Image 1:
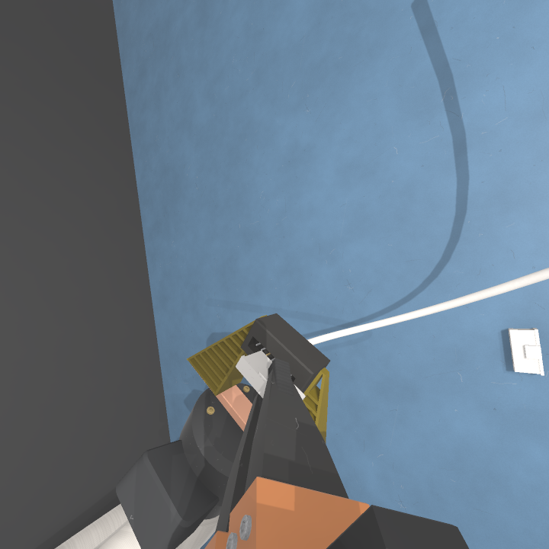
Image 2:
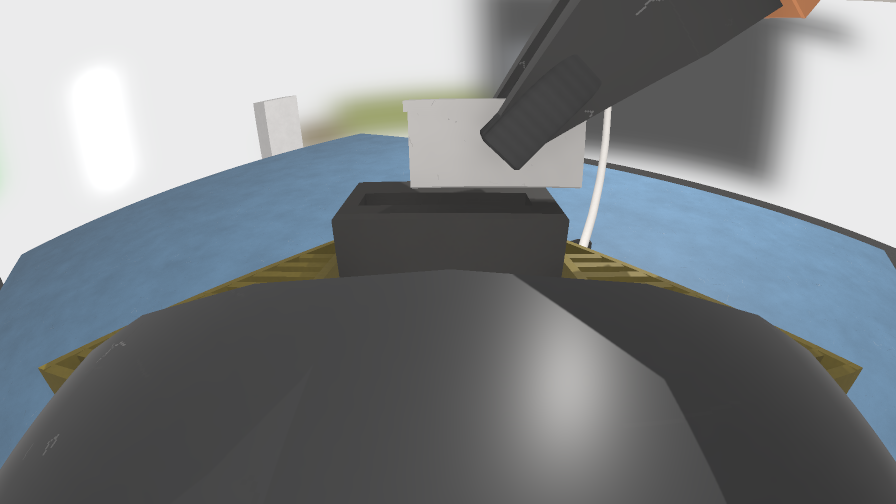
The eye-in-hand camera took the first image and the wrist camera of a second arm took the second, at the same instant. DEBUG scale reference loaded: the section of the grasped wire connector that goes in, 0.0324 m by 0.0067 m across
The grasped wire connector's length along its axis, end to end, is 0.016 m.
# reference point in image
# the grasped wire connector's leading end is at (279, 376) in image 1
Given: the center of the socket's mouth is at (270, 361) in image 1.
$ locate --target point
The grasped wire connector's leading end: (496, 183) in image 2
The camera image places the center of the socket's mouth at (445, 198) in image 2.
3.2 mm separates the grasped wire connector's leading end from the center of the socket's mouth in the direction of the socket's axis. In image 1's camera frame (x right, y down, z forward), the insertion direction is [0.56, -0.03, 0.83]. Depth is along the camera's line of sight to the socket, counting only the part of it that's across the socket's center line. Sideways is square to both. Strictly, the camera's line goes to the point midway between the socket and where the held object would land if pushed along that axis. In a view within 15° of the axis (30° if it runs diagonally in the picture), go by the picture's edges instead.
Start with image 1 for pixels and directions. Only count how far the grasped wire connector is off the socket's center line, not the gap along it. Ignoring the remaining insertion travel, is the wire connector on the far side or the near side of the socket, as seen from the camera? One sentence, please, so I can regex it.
It is on the near side.

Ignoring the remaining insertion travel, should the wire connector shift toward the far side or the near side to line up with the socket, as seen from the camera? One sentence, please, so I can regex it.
It should shift toward the far side.

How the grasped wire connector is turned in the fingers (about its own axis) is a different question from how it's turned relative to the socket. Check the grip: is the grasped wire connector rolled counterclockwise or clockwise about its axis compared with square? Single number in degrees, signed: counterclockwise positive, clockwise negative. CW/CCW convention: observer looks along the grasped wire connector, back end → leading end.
0
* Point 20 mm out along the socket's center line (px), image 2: (444, 95)
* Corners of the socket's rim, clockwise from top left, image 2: (365, 193), (525, 193), (532, 205), (357, 205)

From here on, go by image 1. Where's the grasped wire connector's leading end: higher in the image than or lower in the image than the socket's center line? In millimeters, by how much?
Lower, 9.2 mm
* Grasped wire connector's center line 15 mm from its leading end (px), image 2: (497, 105)
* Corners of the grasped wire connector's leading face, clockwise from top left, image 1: (261, 350), (306, 395), (299, 405), (256, 359)
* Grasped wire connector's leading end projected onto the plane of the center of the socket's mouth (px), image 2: (495, 198)

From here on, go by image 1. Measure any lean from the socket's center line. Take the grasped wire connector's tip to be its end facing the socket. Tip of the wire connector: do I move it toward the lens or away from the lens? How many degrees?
Toward the lens, 2°

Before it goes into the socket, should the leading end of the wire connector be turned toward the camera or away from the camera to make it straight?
toward
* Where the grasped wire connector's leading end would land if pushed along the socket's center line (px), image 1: (282, 374)
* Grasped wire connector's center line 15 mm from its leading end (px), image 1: (262, 386)

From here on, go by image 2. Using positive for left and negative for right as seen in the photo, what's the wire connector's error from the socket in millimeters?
-9.8 mm

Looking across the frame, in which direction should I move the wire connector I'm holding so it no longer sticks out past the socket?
To the left.
